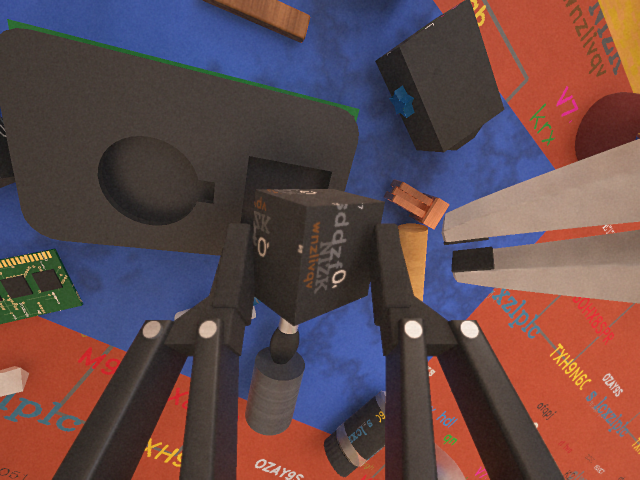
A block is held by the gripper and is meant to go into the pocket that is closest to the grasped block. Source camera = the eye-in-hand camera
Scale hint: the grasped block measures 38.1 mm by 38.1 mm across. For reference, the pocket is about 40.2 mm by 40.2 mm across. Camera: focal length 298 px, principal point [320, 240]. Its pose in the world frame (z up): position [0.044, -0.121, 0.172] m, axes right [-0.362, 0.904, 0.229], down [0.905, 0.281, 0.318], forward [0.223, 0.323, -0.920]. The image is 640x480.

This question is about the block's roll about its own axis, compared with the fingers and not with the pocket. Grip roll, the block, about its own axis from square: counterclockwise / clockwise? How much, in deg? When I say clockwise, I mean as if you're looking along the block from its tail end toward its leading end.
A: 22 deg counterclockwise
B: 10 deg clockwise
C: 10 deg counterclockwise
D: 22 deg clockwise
B
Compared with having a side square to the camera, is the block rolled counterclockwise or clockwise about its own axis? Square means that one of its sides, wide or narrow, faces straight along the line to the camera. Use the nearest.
Counterclockwise
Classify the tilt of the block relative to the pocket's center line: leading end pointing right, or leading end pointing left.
Left
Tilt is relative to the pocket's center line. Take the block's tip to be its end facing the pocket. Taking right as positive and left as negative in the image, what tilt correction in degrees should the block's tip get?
32°
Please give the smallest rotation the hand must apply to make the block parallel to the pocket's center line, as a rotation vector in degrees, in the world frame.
[28, 16, -5]
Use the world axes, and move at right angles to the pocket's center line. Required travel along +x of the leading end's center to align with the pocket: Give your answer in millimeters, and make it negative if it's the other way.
-0.5
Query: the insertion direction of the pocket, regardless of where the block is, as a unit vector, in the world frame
[-0.15, -0.03, -0.99]
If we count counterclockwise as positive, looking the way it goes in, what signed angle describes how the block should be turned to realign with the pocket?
-2°
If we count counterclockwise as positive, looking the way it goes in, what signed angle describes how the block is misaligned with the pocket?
2°
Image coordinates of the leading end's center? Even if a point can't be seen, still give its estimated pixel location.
[294, 237]
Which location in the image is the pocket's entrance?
[284, 203]
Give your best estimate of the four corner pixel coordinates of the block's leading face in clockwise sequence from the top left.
[255, 189], [333, 189], [322, 272], [249, 292]
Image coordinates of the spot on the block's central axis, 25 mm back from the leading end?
[340, 258]
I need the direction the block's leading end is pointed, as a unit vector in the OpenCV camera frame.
[-0.69, -0.29, 0.66]
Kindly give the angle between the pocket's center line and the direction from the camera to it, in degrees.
21 deg
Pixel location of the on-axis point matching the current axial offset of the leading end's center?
[293, 236]
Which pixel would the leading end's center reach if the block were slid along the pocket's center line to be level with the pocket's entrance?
[285, 204]
